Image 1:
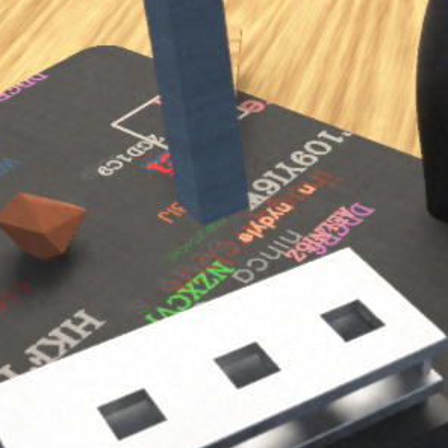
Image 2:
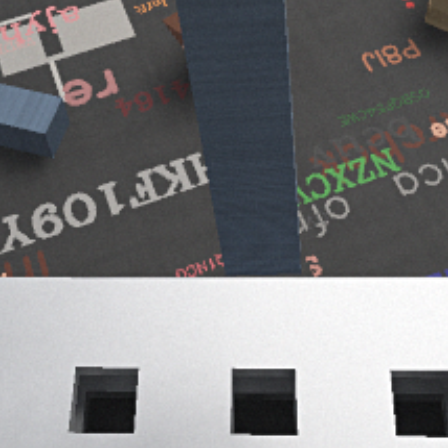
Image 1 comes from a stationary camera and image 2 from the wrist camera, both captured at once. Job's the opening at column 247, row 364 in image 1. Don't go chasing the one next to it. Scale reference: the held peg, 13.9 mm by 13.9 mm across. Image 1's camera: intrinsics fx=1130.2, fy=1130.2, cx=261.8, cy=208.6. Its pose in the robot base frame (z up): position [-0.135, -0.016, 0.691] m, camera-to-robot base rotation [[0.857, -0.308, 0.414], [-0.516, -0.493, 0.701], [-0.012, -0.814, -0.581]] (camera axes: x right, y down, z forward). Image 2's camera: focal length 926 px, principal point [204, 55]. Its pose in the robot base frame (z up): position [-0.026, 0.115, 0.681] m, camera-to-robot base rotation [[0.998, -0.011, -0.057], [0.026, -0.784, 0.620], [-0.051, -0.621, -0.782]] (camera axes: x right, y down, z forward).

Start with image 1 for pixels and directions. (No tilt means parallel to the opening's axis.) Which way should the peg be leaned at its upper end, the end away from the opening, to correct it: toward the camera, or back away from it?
Toward the camera
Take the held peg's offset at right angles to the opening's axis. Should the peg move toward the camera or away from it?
toward
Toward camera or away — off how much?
14 mm away from the camera.
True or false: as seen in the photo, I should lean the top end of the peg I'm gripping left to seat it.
False
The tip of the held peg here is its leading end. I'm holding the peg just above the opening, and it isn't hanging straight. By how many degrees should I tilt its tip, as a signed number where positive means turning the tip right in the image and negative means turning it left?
-5°
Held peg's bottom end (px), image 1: [213, 205]
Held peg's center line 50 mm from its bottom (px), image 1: [186, 27]
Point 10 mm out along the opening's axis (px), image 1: [246, 337]
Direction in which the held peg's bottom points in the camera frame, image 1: [0.10, 0.83, 0.55]
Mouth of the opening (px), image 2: [263, 401]
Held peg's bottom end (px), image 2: [262, 242]
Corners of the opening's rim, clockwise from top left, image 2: [231, 368], [295, 368], [298, 435], [230, 434]
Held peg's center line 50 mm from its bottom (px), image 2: [242, 65]
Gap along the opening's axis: 0.044 m
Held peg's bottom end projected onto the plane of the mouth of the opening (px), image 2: [263, 331]
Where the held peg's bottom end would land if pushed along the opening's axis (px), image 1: [219, 331]
